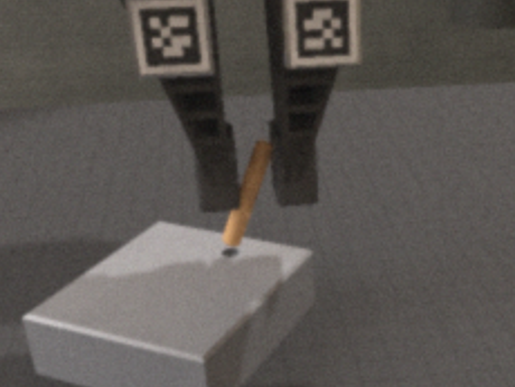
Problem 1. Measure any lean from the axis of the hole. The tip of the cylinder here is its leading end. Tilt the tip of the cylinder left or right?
Right
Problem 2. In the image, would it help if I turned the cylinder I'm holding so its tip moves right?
Yes
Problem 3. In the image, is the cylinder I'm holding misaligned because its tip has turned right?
No
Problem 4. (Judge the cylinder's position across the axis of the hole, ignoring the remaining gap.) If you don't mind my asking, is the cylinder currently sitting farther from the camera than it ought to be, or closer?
closer
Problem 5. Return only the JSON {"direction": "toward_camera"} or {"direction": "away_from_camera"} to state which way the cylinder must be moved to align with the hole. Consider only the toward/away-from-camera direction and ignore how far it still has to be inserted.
{"direction": "away_from_camera"}
